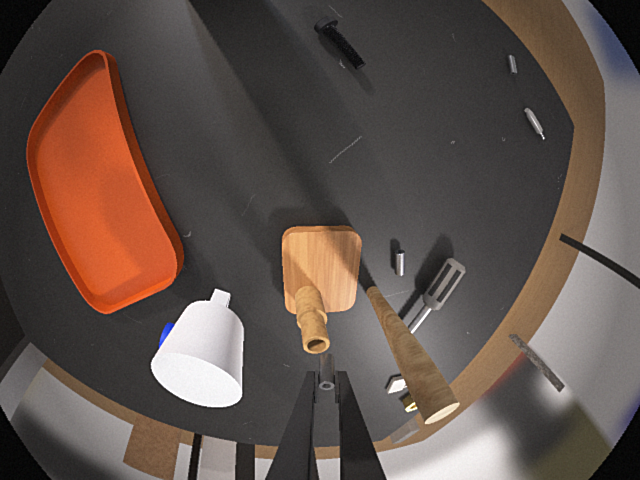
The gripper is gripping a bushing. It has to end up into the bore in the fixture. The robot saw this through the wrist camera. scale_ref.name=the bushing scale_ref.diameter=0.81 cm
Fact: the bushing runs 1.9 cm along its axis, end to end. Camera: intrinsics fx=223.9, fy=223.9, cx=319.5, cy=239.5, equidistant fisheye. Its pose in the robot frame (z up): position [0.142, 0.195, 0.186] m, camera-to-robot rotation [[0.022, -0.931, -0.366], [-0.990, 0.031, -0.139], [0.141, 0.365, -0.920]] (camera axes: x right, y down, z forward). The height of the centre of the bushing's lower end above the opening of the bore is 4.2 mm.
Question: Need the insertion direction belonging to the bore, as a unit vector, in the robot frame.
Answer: [0.00, 0.00, -1.00]
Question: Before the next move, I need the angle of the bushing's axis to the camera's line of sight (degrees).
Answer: 51 degrees
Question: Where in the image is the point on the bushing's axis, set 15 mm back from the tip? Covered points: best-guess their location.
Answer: [326, 379]
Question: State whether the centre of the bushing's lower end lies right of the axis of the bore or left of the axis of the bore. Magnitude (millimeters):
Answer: Right, 4.1 mm
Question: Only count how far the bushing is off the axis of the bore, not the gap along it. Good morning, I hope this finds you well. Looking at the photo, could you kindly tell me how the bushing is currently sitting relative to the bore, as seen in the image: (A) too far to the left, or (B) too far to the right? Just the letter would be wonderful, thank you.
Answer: B
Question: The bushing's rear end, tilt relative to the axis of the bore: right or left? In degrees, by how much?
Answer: Left, 9 degrees
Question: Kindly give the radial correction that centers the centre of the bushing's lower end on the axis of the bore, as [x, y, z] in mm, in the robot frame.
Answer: [6.5, 5.1, 0.0]
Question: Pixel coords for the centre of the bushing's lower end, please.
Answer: [326, 357]
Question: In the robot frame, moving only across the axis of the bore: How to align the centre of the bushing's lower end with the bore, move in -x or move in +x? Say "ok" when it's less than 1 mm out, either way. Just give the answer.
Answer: +x
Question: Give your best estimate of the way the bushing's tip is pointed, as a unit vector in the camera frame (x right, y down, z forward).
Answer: [0.02, -0.36, 0.93]
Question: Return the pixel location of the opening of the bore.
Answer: [316, 345]
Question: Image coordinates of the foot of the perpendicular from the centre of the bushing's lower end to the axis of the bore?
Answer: [317, 351]
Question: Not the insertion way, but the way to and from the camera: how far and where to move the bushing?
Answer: 7.2 mm closer to the camera
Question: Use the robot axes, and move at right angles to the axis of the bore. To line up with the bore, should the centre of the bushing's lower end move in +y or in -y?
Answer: +y
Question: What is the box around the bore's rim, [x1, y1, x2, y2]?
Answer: [307, 339, 326, 351]
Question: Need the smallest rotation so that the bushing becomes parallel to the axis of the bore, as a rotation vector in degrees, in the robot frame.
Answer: [9, 0, 0]
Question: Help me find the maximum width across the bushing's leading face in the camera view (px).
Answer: 15 px
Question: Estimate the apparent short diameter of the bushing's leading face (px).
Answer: 9 px
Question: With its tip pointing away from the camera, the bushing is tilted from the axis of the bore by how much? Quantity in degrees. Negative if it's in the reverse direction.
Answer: 2
